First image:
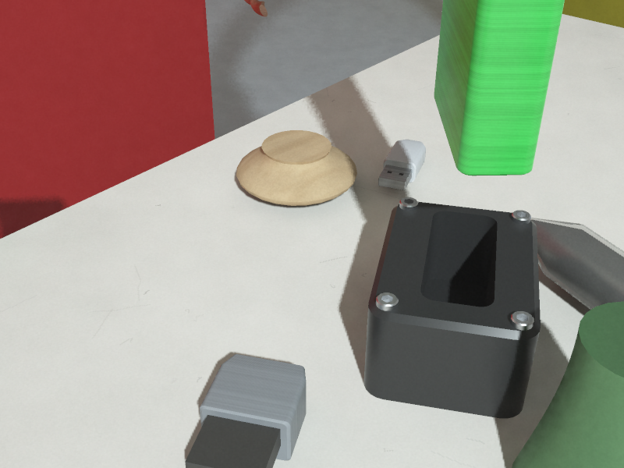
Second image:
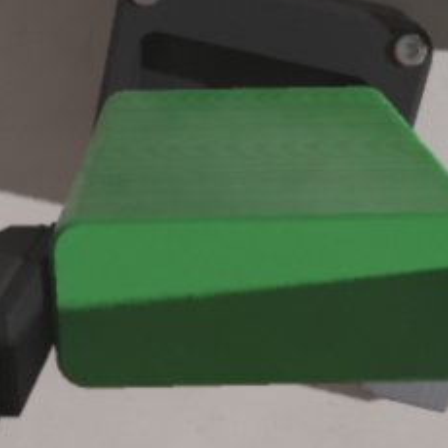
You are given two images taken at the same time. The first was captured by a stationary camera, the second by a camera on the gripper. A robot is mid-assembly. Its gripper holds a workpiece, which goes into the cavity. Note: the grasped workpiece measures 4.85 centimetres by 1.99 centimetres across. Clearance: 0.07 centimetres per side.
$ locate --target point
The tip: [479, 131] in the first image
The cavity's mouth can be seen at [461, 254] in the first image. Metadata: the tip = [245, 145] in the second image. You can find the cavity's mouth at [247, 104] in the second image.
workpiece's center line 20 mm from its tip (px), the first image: [488, 65]
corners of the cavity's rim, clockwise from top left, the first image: [434, 209], [497, 217], [494, 308], [419, 298]
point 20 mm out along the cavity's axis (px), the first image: [468, 200]
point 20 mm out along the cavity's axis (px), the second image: [247, 122]
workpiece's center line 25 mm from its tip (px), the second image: [251, 180]
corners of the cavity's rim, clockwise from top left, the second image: [140, 26], [378, 81], [351, 180], [120, 127]
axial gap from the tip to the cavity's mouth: 42.6 mm
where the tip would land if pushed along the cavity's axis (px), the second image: [246, 103]
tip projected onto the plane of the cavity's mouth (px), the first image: [462, 254]
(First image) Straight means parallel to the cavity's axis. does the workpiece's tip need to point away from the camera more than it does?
no
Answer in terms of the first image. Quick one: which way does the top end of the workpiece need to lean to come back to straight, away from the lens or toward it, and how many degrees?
Away from the lens, 3°
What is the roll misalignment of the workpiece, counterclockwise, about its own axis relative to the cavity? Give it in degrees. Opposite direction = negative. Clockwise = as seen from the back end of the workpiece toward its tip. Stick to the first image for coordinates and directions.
13
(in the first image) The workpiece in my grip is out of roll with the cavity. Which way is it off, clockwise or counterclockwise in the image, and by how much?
Counterclockwise, by 13°.
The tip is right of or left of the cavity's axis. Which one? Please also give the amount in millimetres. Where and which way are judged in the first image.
0.2 mm right
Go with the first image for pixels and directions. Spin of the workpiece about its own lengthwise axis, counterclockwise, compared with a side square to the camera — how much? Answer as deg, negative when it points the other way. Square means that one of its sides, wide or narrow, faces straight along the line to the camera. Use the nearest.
14
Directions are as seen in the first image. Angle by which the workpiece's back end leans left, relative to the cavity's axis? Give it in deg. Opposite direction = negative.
0
